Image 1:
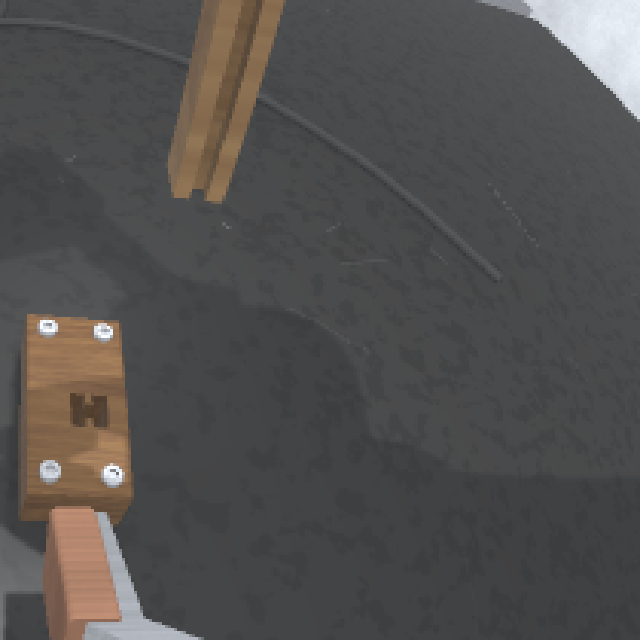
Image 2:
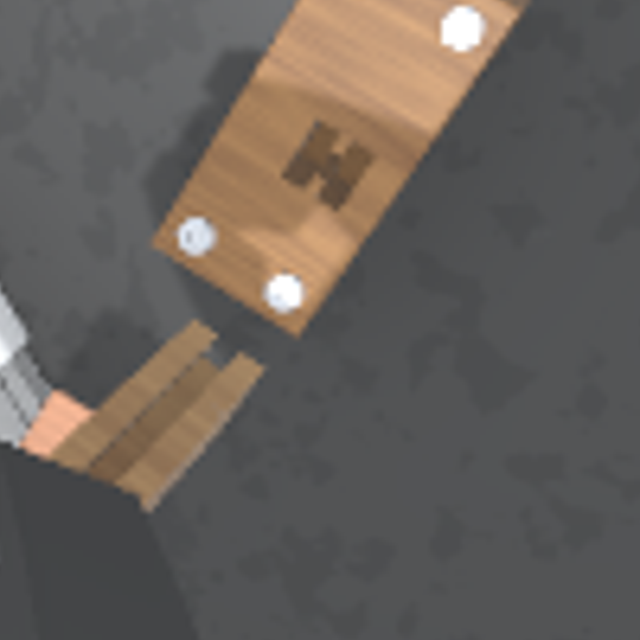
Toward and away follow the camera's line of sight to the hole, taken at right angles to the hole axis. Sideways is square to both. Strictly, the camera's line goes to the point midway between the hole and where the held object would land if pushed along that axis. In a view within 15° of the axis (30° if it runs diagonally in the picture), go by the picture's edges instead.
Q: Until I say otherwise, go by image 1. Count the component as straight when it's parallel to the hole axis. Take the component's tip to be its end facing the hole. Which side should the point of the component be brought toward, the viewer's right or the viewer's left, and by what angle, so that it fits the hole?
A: The viewer's left, 3°
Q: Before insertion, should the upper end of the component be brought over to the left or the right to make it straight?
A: right
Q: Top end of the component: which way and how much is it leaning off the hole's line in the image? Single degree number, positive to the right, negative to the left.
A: -3°
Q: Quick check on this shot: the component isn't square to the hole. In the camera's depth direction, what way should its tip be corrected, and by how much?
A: Toward the camera, 2°
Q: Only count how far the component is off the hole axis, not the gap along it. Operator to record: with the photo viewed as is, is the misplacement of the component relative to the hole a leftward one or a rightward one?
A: Rightward
